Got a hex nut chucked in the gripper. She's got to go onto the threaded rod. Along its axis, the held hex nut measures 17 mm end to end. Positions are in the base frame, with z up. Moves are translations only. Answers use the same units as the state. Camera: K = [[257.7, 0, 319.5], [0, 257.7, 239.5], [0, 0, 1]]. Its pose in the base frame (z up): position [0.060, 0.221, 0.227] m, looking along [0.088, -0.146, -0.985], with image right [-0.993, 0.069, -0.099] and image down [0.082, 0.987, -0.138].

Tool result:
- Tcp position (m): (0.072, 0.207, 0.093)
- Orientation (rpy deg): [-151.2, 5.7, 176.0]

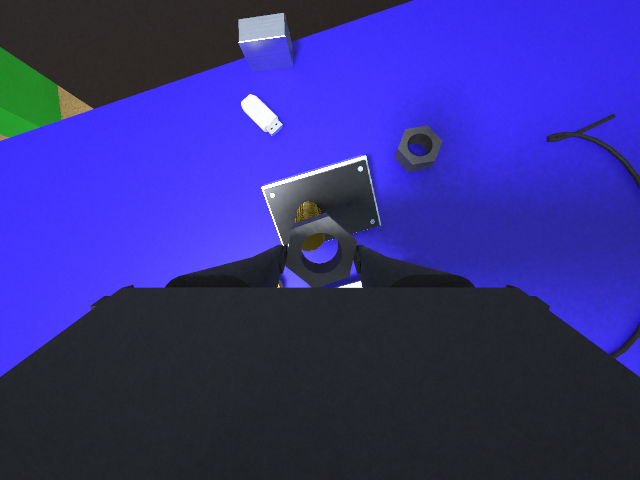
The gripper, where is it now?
(0.072, 0.207, 0.093)
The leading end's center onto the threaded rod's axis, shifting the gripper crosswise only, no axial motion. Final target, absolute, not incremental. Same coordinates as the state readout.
(0.078, 0.207, 0.094)
